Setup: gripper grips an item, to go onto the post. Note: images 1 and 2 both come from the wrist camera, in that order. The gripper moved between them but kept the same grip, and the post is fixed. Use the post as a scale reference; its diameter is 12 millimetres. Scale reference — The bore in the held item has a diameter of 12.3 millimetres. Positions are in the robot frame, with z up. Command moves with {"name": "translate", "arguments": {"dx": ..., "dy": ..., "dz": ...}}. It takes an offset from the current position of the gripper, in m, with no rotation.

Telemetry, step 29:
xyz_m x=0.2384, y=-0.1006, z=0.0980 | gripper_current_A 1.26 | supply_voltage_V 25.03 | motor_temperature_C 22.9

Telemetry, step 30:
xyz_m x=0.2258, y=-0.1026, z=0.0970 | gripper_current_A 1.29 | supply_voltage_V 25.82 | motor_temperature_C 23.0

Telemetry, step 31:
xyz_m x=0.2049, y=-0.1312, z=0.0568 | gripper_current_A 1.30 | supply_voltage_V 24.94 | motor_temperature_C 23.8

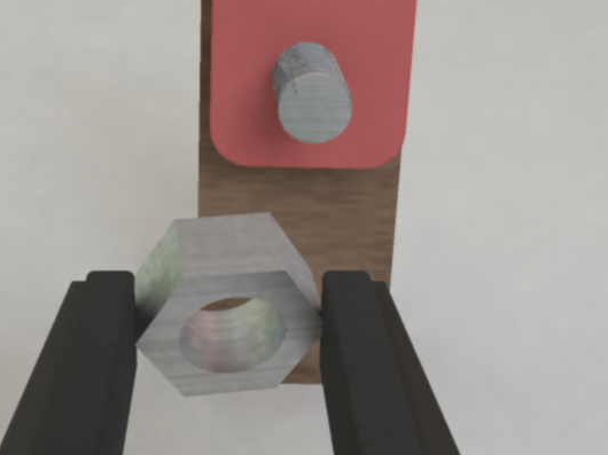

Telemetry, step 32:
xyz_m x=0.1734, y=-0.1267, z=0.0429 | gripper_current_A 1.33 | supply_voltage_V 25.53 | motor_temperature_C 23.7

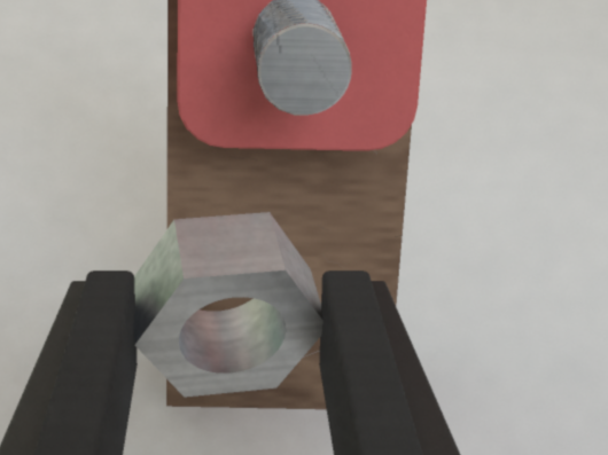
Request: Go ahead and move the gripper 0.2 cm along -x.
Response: {"name": "translate", "arguments": {"dx": -0.0020, "dy": 0.0000, "dz": 0.0000}}
